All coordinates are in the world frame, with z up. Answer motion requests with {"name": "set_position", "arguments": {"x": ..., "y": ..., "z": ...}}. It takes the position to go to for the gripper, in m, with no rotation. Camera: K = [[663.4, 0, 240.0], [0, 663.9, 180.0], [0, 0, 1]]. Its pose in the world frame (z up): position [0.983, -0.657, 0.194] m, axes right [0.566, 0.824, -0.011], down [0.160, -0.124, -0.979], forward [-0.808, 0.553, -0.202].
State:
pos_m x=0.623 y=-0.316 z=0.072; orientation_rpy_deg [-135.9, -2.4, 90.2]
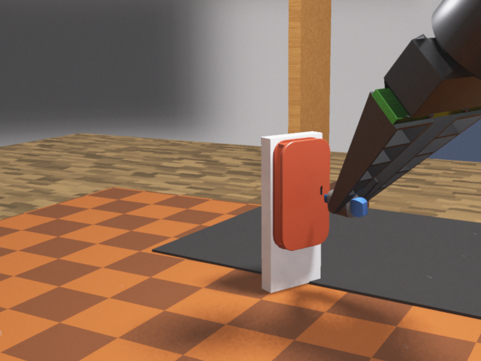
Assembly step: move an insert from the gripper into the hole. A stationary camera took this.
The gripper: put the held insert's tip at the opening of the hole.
{"name": "set_position", "arguments": {"x": 0.614, "y": -0.312, "z": 0.076}}
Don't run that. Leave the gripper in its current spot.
{"name": "set_position", "arguments": {"x": 0.623, "y": -0.316, "z": 0.072}}
